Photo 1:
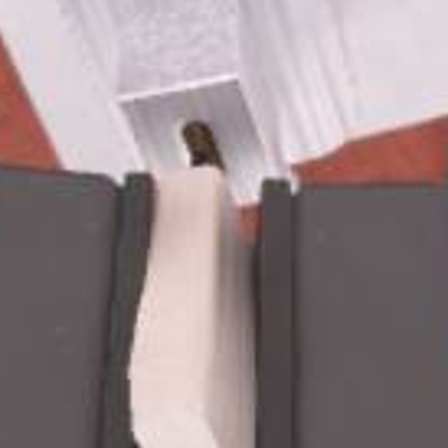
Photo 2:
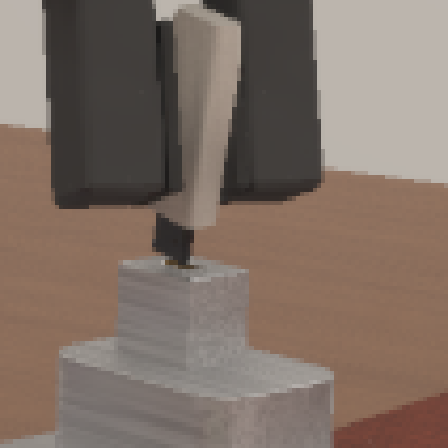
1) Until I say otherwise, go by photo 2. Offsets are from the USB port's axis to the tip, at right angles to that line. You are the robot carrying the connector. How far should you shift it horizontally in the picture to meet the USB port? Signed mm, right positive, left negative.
+2.1 mm

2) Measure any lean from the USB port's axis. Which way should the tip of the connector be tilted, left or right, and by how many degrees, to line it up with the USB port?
Right, 7 degrees

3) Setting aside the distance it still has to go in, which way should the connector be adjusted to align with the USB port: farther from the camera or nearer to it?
Nearer

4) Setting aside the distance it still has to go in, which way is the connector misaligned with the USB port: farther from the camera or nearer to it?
Farther

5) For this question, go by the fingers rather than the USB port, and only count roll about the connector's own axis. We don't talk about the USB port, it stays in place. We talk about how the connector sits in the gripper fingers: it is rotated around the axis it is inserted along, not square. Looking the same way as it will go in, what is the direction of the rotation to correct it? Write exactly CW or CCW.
CW

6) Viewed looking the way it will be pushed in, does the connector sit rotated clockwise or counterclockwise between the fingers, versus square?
counterclockwise

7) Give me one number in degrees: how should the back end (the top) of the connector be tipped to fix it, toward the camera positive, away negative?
-8°
